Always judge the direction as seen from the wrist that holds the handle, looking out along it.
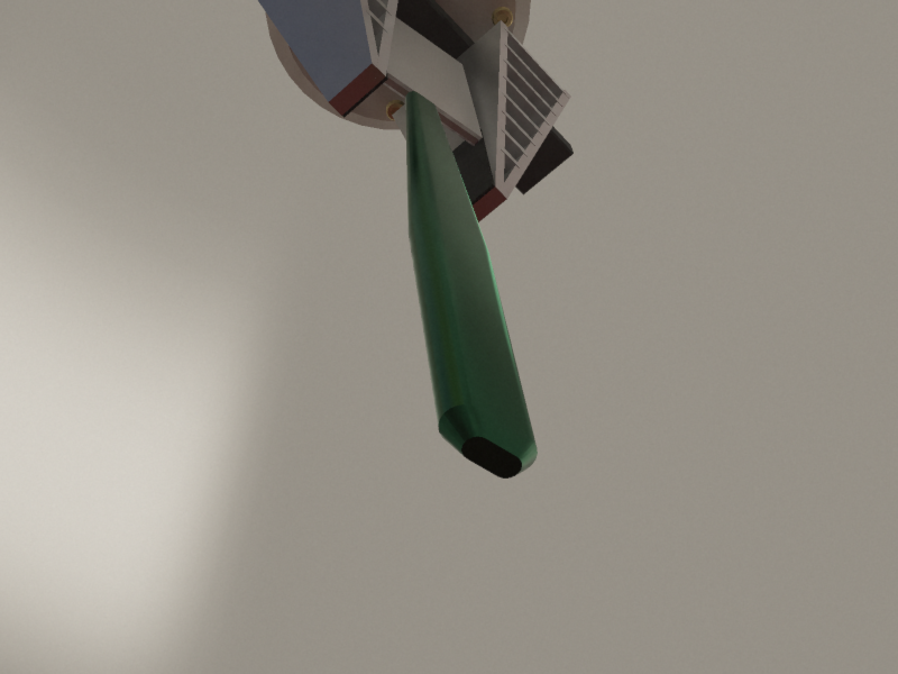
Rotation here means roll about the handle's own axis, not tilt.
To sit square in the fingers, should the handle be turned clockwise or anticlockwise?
anticlockwise
